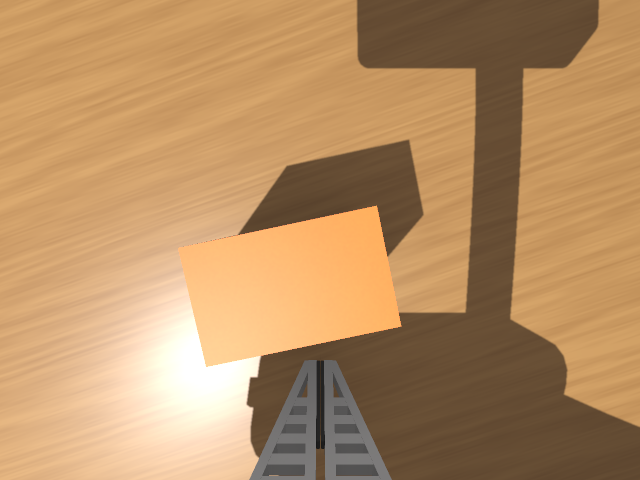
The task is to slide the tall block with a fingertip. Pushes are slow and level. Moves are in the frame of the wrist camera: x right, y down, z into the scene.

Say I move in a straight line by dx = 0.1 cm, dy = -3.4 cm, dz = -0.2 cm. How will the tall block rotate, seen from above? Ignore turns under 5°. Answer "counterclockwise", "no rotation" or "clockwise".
counterclockwise
